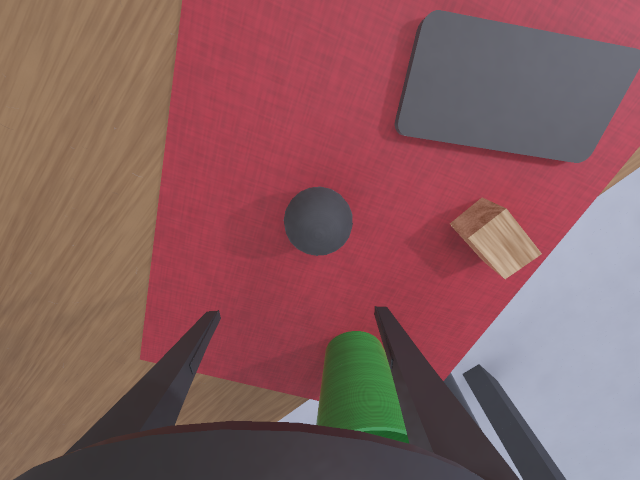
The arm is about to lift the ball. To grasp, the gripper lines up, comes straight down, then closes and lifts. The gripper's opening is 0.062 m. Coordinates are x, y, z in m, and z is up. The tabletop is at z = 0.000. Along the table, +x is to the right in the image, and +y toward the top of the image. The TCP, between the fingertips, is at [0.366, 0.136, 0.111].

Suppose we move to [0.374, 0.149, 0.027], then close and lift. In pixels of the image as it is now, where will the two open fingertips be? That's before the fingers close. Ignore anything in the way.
[270, 214] and [362, 212]

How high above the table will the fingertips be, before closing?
0.027 m

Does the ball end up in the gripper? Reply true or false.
true
